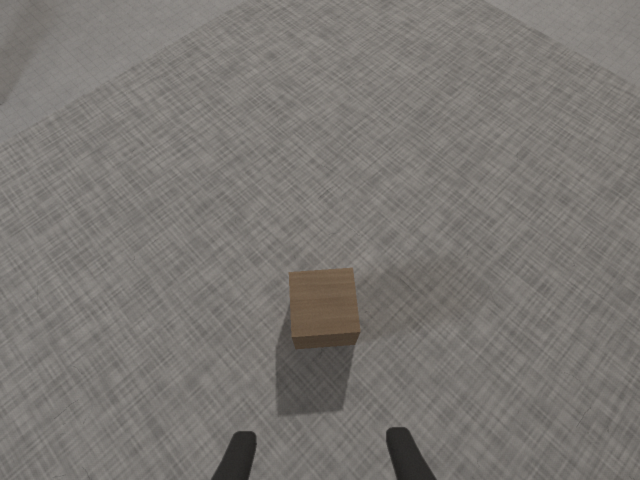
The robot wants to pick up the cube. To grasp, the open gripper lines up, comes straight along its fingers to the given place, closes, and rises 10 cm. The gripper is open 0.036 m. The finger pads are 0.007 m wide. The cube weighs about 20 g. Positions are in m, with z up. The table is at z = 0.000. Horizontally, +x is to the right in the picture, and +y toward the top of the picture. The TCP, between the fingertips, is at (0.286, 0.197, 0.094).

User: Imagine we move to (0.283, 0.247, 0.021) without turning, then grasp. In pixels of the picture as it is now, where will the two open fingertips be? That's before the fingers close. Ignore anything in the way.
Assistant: (278, 323) and (350, 321)

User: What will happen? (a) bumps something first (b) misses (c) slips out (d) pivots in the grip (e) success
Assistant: a

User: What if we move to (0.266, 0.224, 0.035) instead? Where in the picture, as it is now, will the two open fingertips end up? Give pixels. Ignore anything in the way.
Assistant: (235, 367) and (317, 365)
